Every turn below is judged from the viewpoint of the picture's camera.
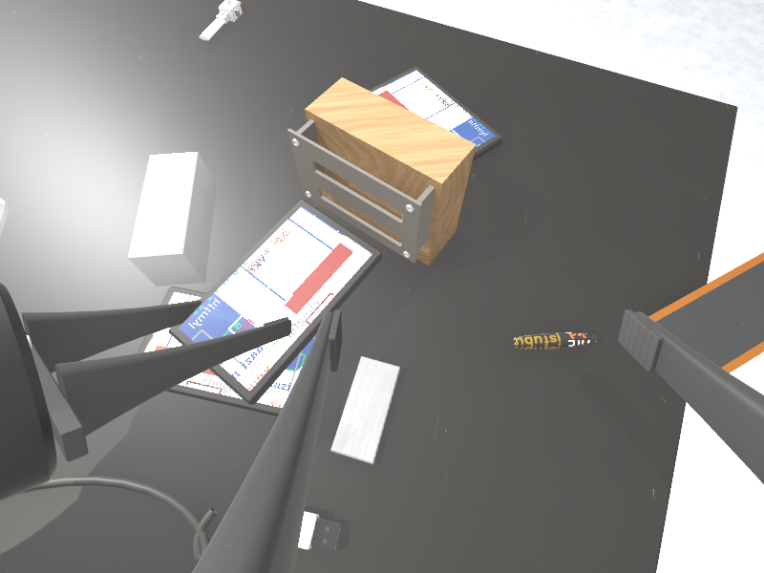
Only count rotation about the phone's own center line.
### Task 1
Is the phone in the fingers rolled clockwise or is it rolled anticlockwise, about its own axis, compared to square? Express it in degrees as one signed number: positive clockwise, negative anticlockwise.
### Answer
25
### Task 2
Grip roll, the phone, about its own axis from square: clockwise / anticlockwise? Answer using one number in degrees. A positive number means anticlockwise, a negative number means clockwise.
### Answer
-25
